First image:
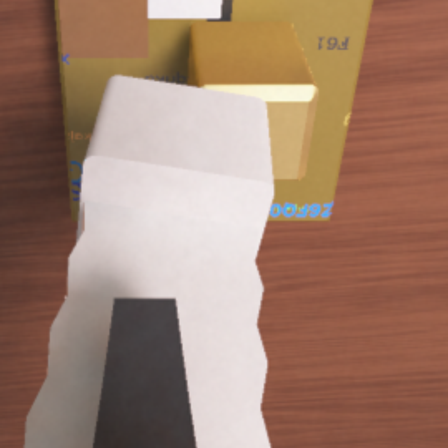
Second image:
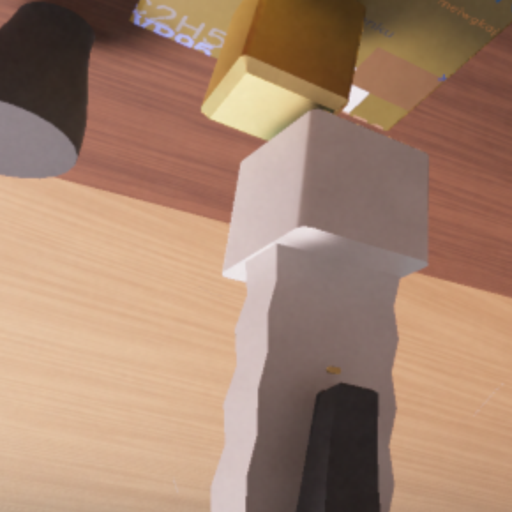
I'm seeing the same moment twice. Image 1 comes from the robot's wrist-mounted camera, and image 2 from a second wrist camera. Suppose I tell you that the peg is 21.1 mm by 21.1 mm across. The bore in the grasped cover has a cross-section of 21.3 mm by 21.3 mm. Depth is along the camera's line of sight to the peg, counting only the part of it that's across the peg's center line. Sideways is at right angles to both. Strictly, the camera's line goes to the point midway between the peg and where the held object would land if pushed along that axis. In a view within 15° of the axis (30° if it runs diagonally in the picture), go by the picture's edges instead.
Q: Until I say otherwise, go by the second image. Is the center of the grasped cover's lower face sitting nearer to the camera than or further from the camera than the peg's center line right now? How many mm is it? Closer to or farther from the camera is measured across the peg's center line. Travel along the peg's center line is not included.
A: 5.4 mm further
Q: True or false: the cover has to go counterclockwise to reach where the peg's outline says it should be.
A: True.
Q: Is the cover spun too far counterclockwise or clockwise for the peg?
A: Clockwise
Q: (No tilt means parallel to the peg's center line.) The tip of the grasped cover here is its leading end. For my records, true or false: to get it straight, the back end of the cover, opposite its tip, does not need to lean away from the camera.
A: True
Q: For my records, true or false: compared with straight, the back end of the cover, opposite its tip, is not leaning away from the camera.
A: False
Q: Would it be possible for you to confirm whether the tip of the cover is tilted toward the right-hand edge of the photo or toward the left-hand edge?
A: It is tilted toward the left-hand edge.
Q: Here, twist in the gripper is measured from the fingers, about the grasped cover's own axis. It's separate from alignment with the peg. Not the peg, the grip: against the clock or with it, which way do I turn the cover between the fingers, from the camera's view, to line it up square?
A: against
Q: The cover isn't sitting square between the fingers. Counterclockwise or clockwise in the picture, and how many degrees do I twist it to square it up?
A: Counterclockwise, 6.8°
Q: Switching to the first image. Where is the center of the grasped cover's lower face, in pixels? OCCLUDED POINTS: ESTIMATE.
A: (176,150)
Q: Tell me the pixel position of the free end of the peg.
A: (255,141)
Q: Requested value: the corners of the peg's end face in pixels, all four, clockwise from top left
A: (207,99), (311,99), (298,180), (203,180)
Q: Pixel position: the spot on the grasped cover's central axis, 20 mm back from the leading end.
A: (168,228)
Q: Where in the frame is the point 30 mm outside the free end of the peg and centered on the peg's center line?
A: (282,265)
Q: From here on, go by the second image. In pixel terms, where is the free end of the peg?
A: (272,114)
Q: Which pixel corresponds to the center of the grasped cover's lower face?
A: (335,159)
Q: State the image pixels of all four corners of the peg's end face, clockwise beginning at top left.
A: (245,71), (337,110), (295,152), (207,118)
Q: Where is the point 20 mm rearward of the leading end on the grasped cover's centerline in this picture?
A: (327,256)
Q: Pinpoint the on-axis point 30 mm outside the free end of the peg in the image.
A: (232,263)
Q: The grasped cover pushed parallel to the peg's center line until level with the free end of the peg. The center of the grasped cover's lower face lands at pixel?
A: (338,144)
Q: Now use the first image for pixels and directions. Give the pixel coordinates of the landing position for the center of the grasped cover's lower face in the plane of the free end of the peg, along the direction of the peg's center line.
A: (175,138)
